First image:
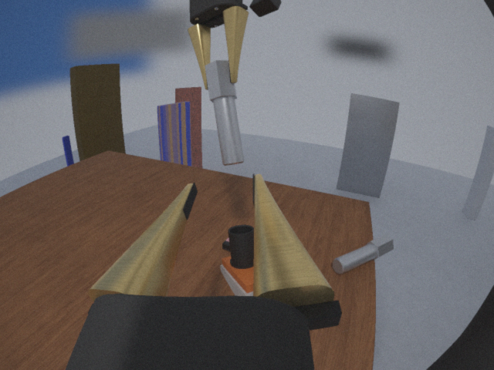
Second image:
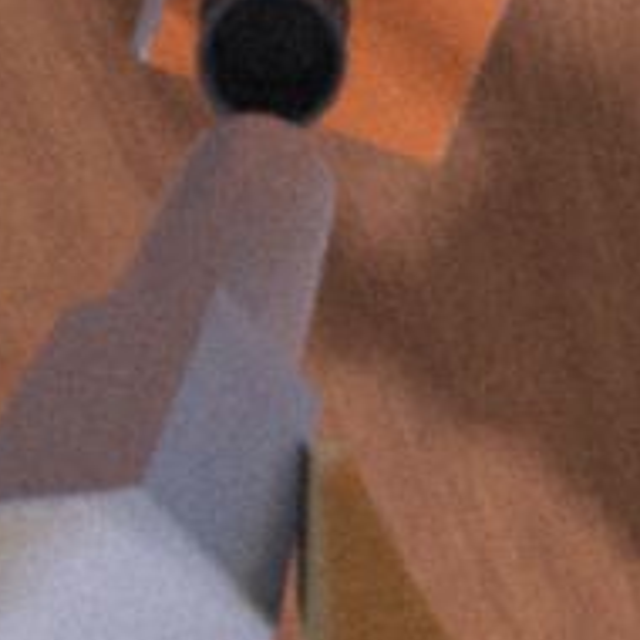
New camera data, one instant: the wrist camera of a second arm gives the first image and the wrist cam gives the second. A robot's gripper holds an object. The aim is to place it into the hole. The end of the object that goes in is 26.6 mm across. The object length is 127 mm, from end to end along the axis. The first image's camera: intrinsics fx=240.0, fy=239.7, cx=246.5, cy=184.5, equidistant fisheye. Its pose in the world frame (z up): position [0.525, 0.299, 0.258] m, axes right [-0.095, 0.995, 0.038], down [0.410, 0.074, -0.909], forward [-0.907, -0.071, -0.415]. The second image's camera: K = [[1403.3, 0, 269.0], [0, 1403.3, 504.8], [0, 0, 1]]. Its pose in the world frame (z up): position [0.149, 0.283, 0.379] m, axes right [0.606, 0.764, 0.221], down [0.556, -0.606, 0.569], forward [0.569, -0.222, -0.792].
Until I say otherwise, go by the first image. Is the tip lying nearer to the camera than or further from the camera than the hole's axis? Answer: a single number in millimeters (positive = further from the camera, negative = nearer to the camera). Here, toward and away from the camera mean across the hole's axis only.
0
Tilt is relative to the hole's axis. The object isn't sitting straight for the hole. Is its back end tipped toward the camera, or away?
Away
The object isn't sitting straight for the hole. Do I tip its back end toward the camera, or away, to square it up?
Toward
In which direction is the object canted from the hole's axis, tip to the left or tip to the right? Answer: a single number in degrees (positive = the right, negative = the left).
4
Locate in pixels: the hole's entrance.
[240, 229]
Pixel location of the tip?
[233, 164]
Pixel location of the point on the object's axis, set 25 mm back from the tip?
[230, 143]
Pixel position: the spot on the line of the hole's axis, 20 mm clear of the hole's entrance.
[239, 214]
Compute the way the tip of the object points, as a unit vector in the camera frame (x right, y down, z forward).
[0.15, 0.98, 0.14]
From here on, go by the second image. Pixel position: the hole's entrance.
[271, 60]
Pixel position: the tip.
[257, 189]
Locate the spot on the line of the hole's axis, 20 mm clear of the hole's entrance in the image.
[269, 83]
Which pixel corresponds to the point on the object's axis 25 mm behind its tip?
[237, 243]
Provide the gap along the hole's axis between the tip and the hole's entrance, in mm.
85 mm
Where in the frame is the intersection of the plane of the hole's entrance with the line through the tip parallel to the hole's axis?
[268, 66]
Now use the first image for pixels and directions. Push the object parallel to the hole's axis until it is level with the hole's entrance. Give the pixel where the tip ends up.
[239, 229]
